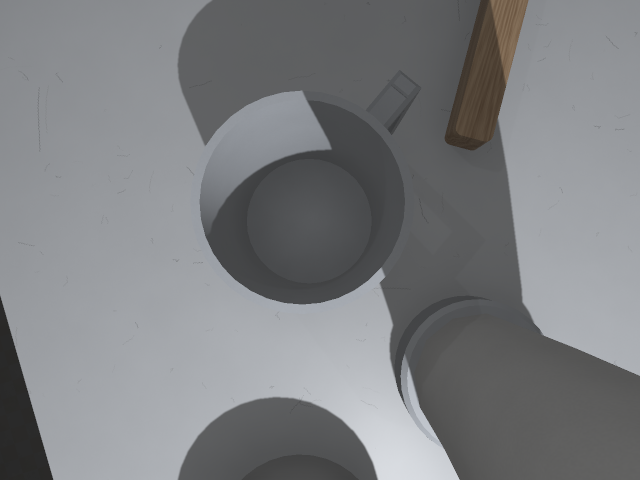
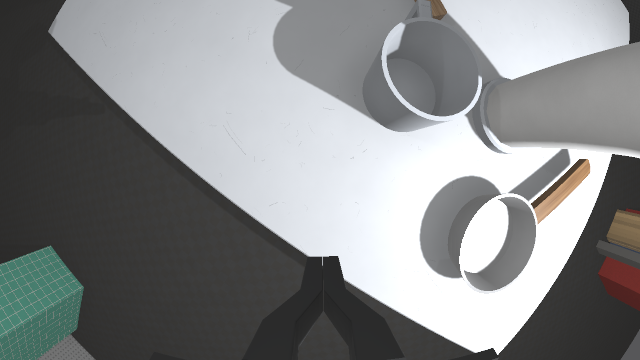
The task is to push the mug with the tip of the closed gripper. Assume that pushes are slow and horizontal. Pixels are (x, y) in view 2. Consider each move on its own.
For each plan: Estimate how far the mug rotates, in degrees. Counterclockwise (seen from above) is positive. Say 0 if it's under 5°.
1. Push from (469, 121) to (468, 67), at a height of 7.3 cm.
31
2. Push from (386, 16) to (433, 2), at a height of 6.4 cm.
-21
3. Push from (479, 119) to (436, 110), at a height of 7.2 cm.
-26
